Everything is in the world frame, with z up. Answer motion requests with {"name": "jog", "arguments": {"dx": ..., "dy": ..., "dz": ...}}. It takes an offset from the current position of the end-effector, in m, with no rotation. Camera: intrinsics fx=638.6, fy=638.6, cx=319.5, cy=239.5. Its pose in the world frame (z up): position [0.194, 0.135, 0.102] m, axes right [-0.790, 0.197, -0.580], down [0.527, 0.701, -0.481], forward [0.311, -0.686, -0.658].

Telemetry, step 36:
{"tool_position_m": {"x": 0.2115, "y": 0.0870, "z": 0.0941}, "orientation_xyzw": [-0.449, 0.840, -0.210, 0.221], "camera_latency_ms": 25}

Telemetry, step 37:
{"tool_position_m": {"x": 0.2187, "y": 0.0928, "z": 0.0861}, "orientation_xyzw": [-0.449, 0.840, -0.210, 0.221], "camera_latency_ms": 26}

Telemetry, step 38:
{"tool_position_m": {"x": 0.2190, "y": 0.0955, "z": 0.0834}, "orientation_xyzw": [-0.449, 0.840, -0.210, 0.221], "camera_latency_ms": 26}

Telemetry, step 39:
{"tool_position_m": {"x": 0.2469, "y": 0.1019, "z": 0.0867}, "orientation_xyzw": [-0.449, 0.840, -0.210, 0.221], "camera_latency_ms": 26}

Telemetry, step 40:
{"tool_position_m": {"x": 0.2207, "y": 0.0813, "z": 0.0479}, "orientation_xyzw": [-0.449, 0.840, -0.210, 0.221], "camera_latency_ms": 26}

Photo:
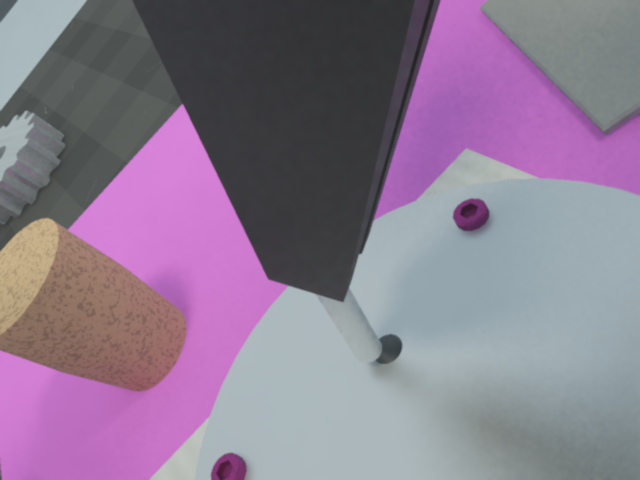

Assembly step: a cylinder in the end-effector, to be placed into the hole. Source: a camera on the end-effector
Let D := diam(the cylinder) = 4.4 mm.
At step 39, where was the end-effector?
{"x": 0.2469, "y": 0.1019, "z": 0.0867}
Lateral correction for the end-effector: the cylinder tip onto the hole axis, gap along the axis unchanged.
{"name": "jog", "arguments": {"dx": -0.0021, "dy": -0.0005, "dz": -0.0003}}
